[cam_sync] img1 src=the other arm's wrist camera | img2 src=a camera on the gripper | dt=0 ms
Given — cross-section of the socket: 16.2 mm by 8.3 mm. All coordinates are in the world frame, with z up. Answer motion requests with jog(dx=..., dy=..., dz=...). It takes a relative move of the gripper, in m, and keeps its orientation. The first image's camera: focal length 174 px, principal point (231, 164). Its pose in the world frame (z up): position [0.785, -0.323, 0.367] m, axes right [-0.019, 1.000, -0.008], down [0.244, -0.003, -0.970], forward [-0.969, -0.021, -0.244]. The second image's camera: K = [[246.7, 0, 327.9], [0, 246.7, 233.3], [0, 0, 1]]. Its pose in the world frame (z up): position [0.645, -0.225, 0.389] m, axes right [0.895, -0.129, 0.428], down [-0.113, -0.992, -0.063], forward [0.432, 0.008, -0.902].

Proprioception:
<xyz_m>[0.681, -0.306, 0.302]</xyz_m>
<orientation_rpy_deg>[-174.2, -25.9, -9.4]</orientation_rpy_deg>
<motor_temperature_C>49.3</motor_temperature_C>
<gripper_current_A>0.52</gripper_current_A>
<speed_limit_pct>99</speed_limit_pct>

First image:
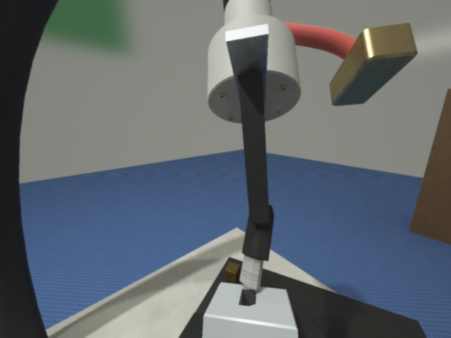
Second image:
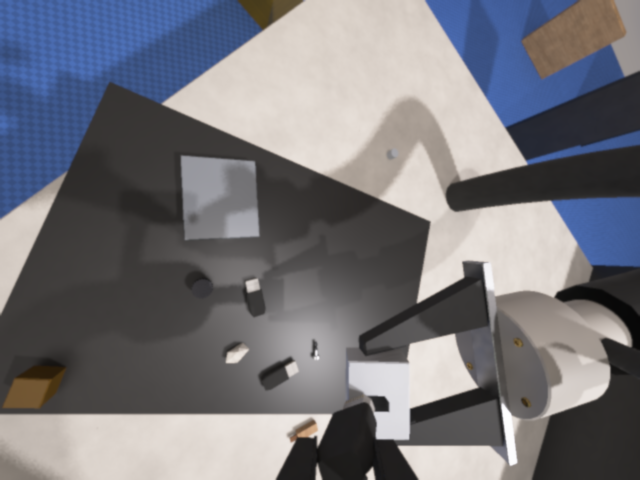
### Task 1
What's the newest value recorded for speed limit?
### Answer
99%
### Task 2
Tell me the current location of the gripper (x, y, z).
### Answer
[0.681, -0.306, 0.302]
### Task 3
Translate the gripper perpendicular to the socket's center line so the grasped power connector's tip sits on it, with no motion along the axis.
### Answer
jog(dx=0.008, dy=-0.001, dz=0.004)
